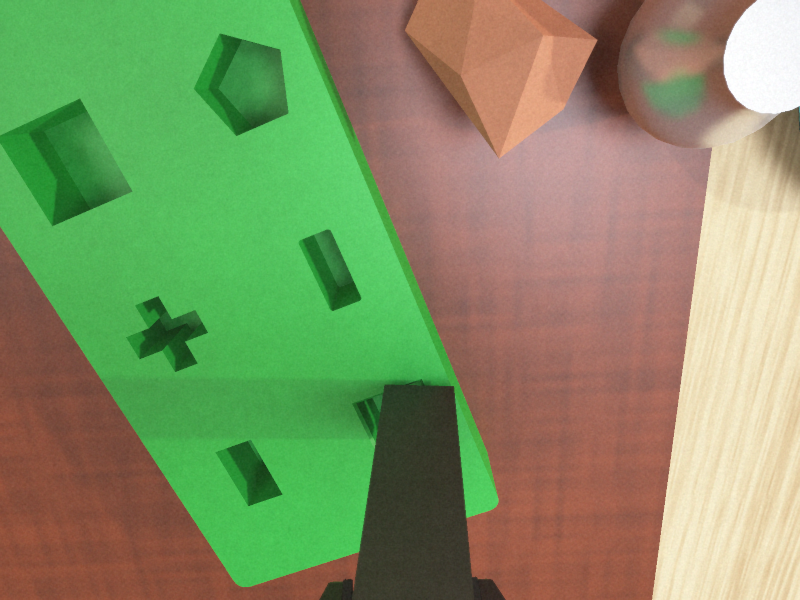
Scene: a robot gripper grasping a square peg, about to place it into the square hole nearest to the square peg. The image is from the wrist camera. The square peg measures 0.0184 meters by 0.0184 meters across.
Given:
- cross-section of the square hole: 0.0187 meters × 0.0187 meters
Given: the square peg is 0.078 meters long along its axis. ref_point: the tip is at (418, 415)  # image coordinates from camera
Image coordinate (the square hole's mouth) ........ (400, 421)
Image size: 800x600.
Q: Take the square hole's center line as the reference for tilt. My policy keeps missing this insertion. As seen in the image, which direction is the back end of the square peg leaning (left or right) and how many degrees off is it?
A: Left, 3 degrees

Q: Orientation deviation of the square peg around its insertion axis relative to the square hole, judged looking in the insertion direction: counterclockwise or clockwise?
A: clockwise

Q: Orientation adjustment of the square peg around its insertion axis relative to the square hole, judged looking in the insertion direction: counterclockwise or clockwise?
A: counterclockwise

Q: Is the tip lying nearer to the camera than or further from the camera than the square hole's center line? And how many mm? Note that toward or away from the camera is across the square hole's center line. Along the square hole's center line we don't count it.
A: 3.4 mm nearer

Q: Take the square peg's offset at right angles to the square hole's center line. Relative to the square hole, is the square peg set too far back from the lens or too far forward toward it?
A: Too far forward toward the lens, 3.4 mm.

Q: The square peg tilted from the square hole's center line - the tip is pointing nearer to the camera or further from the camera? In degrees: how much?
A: 1 degree further

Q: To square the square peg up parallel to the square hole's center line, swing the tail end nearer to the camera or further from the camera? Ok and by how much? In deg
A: 1 degree further

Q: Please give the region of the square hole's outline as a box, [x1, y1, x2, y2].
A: [356, 382, 444, 458]

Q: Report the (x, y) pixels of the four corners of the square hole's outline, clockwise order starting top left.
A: (356, 405), (419, 382), (444, 437), (382, 458)

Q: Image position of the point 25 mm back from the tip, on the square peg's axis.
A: (417, 472)

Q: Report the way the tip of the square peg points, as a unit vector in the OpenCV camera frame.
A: [0.05, -0.33, 0.94]

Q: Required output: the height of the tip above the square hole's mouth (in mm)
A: 2.8

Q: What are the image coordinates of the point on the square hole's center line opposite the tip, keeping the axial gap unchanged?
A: (400, 427)

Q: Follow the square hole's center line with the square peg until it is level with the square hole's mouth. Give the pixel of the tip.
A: (418, 410)
